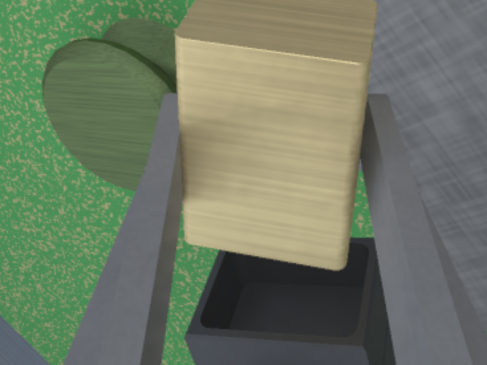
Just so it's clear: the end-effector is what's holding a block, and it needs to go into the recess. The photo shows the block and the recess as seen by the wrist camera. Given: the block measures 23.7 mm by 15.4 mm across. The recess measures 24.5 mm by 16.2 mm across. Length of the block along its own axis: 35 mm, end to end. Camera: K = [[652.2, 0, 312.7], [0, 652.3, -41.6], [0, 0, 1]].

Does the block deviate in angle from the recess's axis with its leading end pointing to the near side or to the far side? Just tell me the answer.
far side
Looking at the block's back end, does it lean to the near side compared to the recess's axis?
yes
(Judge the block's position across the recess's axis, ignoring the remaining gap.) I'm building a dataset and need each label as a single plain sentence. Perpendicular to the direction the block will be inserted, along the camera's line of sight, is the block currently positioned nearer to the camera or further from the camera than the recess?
It is positioned further from the camera.
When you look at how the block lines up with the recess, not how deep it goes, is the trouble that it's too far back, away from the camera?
Yes
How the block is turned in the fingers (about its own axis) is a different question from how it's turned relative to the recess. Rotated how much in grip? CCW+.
-13°
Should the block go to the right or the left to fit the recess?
It should go to the left.
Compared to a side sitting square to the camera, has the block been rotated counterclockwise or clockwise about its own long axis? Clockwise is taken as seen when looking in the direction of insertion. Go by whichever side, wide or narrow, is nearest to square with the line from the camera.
clockwise
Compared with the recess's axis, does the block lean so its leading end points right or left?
left
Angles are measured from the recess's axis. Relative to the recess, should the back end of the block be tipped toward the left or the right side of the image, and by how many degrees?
Toward the left side, 13 degrees
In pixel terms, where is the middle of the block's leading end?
[273, 215]
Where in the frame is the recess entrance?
[286, 283]
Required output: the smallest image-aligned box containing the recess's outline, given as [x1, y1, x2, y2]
[196, 239, 370, 338]
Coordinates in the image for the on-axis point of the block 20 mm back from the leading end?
[277, 111]
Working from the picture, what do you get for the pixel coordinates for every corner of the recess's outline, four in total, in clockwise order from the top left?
[230, 239], [370, 243], [356, 338], [196, 327]
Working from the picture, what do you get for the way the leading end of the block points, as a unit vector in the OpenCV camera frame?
[-0.06, 0.89, 0.45]
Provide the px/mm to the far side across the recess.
5.3
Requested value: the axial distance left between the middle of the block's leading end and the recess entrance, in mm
12.0
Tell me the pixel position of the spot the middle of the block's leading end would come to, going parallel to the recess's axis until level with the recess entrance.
[290, 270]
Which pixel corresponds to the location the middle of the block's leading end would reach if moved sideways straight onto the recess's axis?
[269, 227]
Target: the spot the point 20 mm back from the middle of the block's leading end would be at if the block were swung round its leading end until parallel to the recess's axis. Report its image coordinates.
[242, 109]
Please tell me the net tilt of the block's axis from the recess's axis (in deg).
15
